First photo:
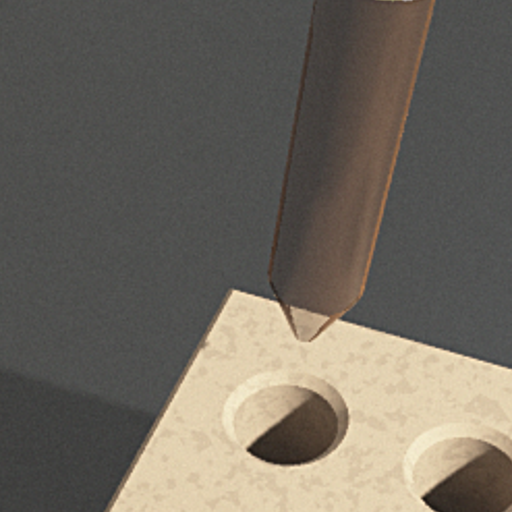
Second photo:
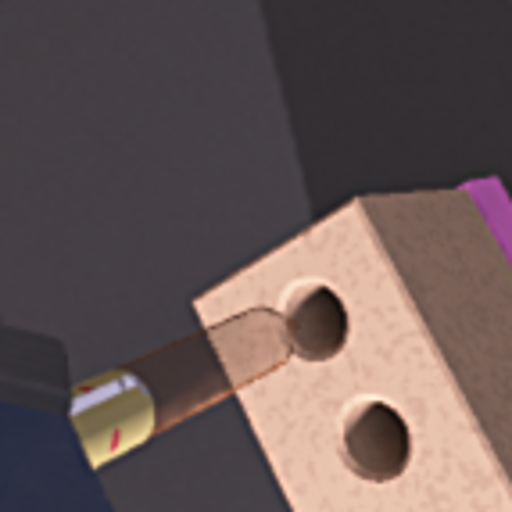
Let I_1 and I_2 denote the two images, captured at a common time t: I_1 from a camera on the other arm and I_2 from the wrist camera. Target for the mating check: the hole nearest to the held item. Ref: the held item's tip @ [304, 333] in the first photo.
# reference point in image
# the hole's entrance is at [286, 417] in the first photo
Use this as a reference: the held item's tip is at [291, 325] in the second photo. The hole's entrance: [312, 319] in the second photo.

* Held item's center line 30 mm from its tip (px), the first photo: [352, 102]
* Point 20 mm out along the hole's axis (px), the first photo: [289, 277]
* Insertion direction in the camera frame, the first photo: [-0.03, 0.62, 0.79]
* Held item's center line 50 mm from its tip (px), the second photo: [95, 420]
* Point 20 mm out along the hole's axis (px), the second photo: [242, 333]
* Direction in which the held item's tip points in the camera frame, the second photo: [0.59, -0.10, 0.80]
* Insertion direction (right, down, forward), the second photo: [0.63, 0.01, 0.78]
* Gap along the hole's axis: 10.6 mm
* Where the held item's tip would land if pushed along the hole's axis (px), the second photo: [326, 318]
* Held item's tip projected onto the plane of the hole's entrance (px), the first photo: [302, 404]
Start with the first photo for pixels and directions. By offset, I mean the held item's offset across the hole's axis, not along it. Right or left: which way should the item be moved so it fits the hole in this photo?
left
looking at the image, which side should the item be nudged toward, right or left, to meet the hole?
left
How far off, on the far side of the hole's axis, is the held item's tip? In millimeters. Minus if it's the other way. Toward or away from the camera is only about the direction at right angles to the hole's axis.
1.8
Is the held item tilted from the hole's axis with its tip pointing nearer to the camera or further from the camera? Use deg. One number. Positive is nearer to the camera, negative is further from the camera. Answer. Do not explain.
-3
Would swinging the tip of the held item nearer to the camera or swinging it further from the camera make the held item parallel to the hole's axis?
Nearer
